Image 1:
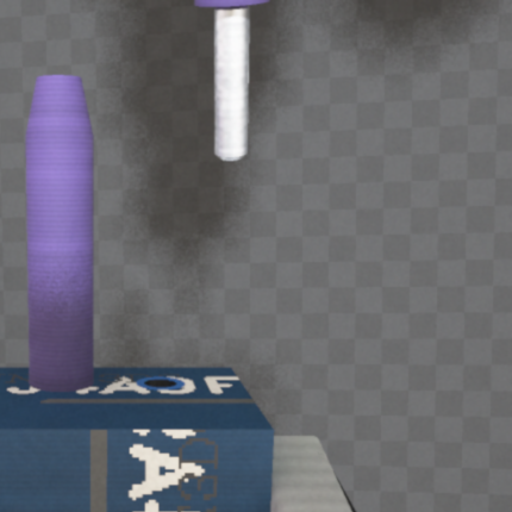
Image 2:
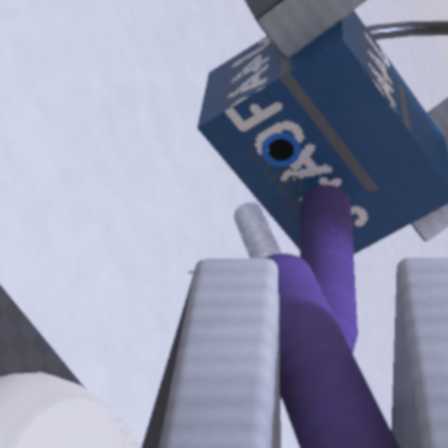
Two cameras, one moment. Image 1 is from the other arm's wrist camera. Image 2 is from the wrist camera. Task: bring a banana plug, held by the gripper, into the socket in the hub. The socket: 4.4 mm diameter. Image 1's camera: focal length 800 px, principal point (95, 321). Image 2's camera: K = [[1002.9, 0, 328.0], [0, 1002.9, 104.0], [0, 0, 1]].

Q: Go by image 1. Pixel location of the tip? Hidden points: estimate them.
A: (231, 157)
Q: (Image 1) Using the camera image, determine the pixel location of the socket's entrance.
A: (160, 383)
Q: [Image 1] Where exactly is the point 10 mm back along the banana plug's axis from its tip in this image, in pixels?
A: (231, 74)
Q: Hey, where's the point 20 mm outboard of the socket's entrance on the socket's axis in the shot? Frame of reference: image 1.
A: (162, 232)
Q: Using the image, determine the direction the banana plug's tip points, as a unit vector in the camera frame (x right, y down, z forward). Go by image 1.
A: [0.07, 0.89, 0.44]
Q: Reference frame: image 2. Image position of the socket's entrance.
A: (281, 149)
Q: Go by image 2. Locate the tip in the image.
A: (247, 213)
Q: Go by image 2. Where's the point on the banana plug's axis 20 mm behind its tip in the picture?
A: (282, 293)
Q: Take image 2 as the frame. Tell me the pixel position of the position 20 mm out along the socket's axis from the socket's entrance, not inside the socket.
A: (276, 220)
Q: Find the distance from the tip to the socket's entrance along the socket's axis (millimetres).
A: 29 mm
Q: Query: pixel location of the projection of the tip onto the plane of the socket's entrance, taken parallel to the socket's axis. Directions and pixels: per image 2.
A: (258, 108)
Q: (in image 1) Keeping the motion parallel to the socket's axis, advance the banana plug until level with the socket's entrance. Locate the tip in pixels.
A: (224, 386)
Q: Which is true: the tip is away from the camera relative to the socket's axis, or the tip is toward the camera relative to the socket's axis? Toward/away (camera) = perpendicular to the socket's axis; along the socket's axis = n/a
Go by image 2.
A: toward
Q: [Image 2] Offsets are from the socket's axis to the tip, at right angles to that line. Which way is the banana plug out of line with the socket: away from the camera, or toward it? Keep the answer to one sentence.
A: It is out of line toward the camera.
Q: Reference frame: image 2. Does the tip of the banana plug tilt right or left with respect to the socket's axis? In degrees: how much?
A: left, 15°
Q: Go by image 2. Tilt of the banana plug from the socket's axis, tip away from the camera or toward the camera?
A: away
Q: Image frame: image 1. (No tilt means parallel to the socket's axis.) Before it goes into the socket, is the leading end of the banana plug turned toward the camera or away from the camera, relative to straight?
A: away
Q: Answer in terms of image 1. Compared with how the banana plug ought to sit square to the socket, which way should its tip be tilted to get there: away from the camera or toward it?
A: Toward it
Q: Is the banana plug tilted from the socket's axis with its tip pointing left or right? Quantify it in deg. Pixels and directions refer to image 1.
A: right, 2°
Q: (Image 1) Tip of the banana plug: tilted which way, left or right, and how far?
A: 2° to the right
